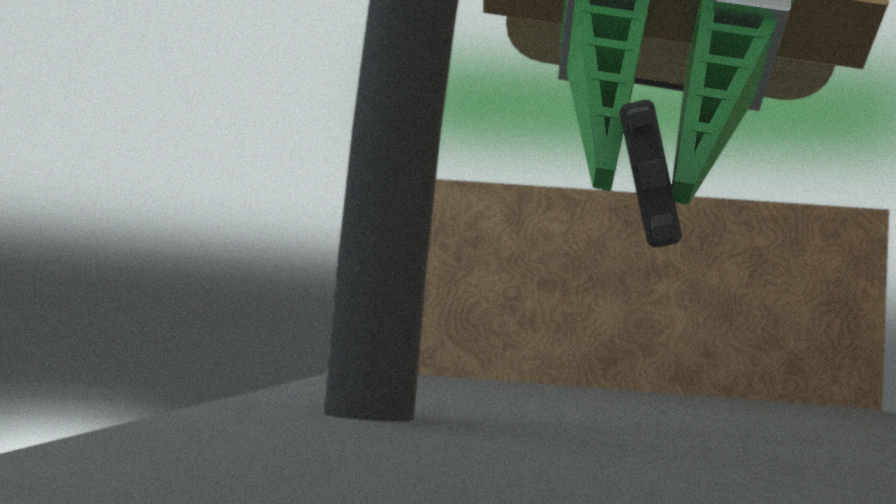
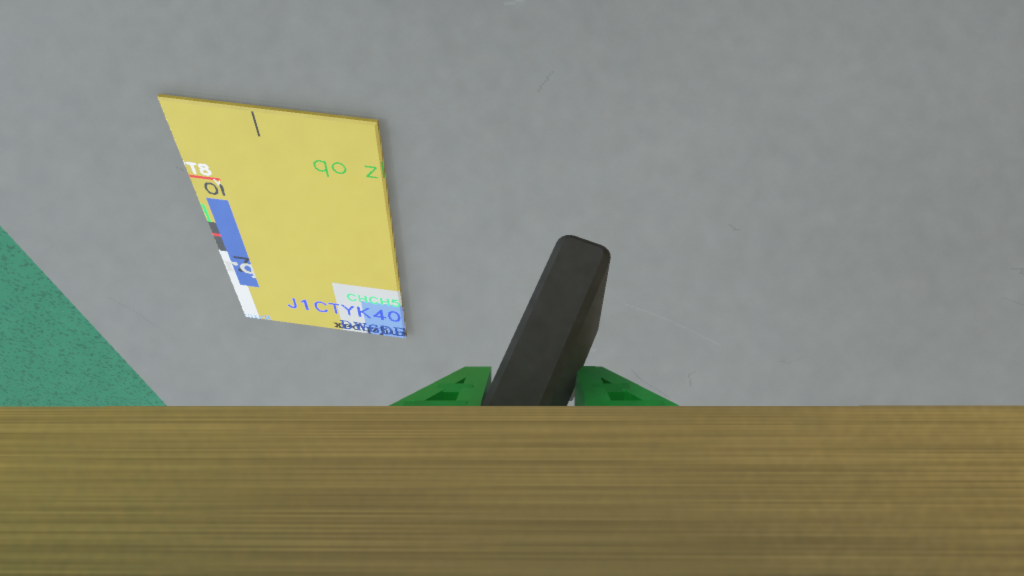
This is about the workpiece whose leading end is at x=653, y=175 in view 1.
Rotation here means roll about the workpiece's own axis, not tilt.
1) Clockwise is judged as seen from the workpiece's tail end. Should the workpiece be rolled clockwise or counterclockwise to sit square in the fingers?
counterclockwise
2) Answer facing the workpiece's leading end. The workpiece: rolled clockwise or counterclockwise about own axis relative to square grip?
counterclockwise
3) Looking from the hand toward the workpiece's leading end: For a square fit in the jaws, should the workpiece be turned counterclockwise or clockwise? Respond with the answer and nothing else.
counterclockwise
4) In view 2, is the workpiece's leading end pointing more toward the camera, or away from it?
away
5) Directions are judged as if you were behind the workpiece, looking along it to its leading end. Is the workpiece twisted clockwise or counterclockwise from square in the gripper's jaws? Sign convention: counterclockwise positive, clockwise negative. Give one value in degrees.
-23
